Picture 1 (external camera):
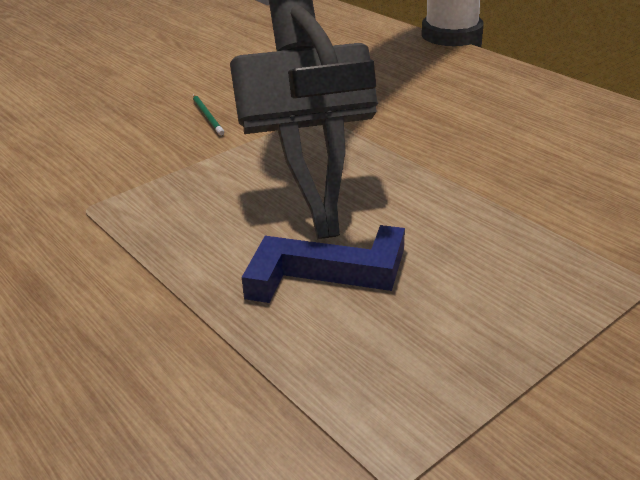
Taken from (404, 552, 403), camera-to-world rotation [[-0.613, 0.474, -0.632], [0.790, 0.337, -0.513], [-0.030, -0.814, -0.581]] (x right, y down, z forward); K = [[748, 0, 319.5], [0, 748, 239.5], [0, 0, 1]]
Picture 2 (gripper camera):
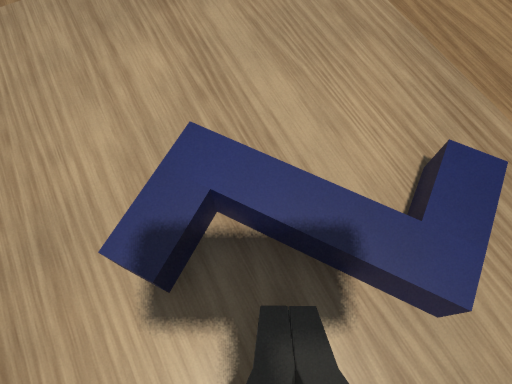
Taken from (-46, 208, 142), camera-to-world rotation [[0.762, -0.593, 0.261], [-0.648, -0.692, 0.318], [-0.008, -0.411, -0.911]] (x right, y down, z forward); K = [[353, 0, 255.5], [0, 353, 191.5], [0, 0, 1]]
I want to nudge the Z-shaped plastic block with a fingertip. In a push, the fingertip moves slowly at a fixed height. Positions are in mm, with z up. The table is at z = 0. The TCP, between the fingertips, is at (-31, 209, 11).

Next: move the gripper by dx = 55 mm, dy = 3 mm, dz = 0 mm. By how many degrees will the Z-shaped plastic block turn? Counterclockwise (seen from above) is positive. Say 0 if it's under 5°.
22
